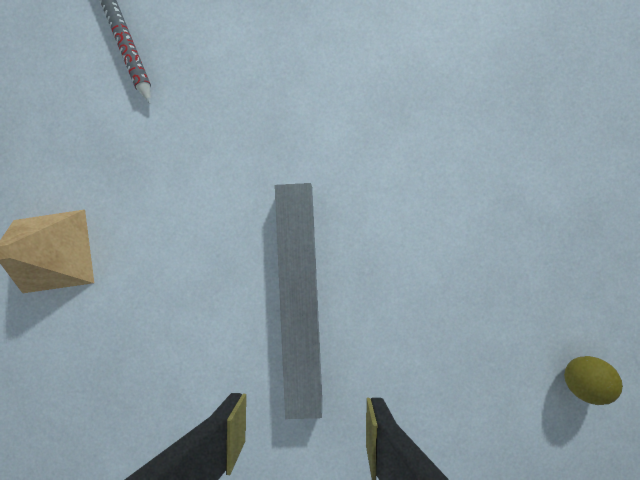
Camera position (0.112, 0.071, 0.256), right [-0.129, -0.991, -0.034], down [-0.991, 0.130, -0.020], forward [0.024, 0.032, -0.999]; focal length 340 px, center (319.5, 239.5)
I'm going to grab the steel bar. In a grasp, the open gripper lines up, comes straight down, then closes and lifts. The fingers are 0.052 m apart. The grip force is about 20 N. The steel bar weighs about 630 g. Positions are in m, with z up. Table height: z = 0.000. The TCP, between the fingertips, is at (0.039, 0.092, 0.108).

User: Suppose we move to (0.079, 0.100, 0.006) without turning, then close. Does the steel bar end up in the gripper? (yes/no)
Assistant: yes

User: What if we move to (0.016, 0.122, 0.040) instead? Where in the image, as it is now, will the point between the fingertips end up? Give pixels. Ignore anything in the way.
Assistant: (272, 407)

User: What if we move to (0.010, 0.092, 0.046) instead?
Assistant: (319, 416)

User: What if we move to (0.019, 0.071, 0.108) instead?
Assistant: (360, 461)

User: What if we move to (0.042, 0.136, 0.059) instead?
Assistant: (236, 380)
